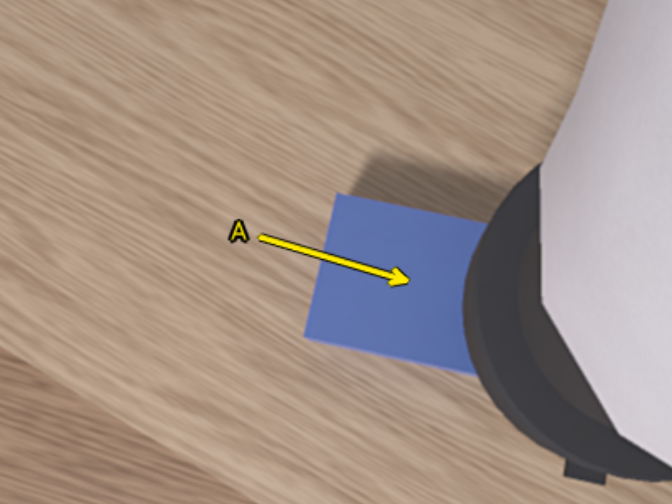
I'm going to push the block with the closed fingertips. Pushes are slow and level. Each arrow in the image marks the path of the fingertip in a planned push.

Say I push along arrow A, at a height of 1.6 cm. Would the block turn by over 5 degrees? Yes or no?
No
